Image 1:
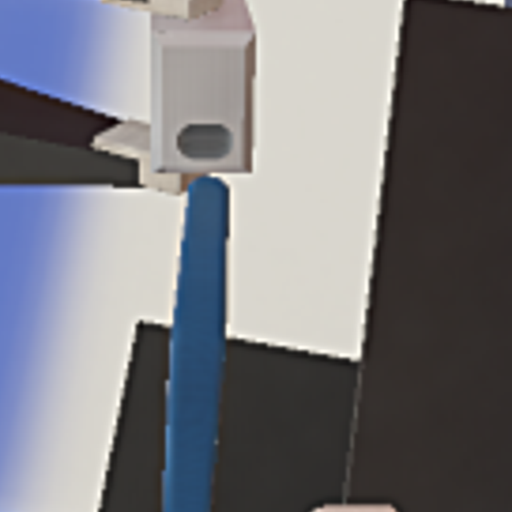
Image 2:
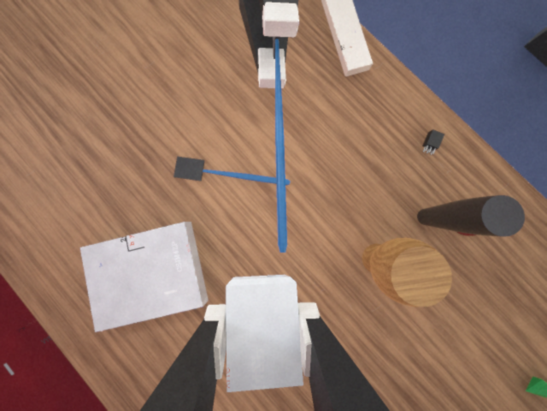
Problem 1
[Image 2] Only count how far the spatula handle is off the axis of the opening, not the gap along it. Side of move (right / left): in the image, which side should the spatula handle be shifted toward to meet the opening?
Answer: Left

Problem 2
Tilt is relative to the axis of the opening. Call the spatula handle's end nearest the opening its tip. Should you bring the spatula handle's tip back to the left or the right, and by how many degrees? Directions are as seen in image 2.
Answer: The right, 2°

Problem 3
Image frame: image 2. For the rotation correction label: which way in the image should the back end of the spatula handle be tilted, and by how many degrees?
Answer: Left, 2°

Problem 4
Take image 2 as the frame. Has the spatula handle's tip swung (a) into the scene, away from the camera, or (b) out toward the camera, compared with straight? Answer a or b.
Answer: a

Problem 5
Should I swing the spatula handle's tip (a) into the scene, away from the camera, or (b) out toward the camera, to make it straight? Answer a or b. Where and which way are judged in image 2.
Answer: b

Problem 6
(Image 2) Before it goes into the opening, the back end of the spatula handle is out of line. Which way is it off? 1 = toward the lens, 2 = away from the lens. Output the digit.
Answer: 1
